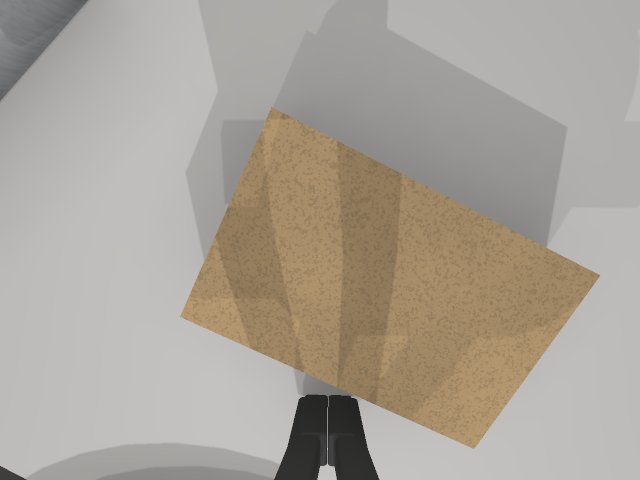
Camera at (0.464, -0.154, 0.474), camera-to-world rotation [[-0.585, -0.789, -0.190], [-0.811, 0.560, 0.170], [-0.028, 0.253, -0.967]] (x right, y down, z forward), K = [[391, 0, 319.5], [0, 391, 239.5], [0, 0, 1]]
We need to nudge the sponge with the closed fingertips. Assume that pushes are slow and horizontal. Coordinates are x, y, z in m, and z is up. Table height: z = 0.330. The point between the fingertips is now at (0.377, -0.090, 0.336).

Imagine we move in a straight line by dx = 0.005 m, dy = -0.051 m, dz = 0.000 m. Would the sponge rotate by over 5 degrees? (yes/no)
yes
